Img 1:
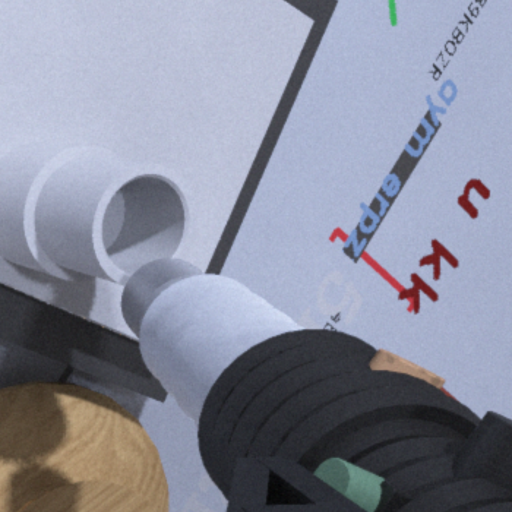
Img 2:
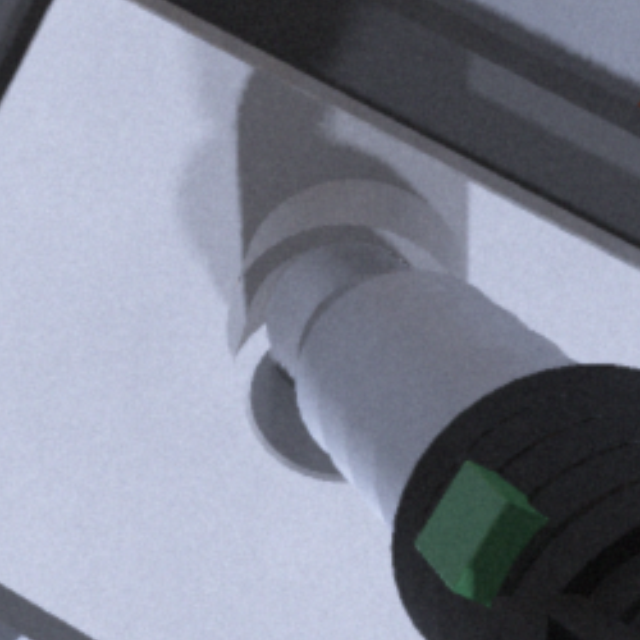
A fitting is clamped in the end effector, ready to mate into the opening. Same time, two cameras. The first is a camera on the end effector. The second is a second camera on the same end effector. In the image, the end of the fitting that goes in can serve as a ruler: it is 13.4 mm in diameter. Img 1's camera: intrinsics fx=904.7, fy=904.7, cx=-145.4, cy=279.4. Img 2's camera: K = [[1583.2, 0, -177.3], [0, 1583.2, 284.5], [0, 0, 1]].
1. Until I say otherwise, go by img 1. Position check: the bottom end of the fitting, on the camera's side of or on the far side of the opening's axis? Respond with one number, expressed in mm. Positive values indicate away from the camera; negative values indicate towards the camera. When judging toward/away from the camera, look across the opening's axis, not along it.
3
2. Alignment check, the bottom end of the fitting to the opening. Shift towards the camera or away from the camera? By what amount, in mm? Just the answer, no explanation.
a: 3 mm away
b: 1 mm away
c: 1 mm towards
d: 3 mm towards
d
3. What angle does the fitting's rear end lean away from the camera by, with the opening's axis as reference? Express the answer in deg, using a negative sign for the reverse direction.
-18
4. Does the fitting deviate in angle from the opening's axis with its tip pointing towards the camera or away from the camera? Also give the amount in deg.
18 degrees away
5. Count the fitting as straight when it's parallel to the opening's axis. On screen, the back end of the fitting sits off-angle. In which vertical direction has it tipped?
Down
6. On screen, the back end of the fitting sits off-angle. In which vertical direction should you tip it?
Up
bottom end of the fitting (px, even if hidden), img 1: (163, 299)
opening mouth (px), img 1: (146, 226)
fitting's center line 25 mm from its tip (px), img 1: (228, 359)
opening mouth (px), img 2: (335, 402)
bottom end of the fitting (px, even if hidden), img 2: (341, 314)
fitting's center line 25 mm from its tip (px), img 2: (450, 417)
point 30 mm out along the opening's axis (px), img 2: (310, 564)
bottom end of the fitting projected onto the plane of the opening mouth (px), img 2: (344, 295)
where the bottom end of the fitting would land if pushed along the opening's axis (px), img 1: (143, 293)
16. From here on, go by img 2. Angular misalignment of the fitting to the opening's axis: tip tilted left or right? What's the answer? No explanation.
left
